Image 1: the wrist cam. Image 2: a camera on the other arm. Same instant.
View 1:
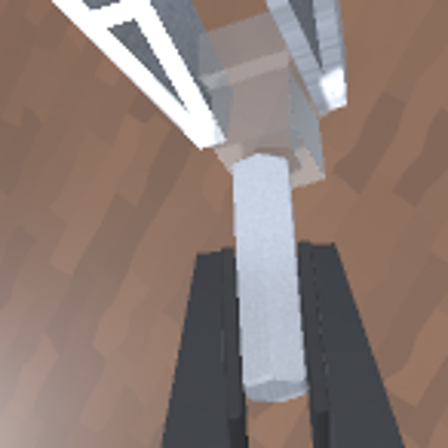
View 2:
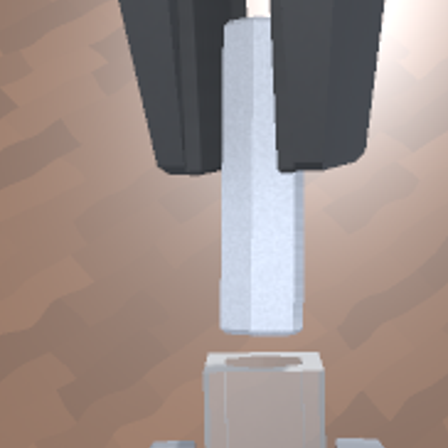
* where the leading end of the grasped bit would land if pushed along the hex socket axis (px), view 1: (259, 147)
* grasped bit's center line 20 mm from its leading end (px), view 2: (263, 138)
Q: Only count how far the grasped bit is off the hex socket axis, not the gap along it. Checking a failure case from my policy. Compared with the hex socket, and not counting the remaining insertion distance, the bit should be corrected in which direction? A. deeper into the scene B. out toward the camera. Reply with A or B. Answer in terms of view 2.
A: A
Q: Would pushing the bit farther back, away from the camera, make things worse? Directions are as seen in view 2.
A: No
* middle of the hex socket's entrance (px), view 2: (263, 361)
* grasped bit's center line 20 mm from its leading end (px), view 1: (269, 299)
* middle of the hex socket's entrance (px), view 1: (270, 165)
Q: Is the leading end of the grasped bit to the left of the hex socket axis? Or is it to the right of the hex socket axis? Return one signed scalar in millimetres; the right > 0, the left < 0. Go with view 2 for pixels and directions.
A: -0.1
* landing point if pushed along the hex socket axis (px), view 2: (262, 368)
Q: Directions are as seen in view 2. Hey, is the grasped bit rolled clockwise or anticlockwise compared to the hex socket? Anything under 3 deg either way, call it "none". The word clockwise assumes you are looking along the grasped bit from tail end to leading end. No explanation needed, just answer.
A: clockwise
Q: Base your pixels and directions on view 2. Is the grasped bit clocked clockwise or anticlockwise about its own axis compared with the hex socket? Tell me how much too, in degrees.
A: clockwise, 15 deg
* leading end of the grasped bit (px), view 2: (262, 333)
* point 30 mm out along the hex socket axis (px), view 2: (257, 76)
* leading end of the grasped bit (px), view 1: (261, 167)
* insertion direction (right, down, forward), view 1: [-0.06, -0.72, 0.69]
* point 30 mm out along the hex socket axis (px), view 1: (285, 355)
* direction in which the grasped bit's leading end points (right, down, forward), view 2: [-0.01, 1.00, -0.02]
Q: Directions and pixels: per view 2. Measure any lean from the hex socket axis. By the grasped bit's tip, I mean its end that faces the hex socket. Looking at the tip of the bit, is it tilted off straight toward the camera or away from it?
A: Toward
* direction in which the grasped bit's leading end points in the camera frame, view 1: [-0.06, -0.78, 0.63]
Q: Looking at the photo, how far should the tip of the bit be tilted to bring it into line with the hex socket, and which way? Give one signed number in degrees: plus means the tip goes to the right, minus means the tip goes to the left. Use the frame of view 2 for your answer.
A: 2°
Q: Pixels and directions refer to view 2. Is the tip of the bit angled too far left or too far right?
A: Too far left
